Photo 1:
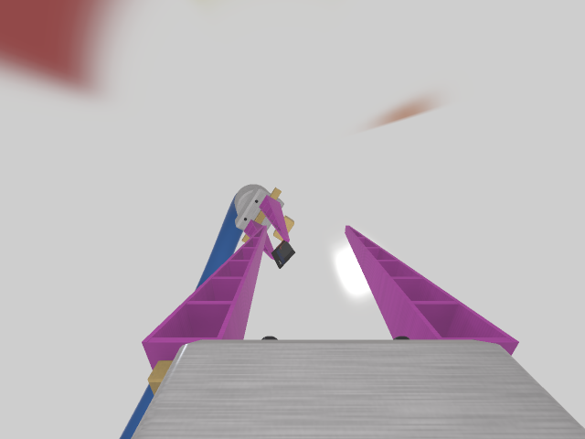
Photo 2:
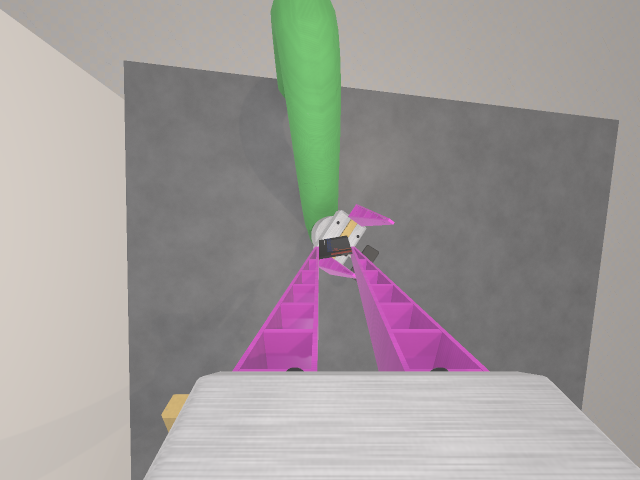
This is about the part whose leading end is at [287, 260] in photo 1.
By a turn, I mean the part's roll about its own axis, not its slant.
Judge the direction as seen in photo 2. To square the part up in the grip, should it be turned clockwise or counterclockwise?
clockwise
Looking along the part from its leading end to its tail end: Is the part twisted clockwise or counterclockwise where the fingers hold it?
clockwise
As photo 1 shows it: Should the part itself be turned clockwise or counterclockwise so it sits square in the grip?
counterclockwise
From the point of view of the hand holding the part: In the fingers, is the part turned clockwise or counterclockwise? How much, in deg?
10 deg counterclockwise
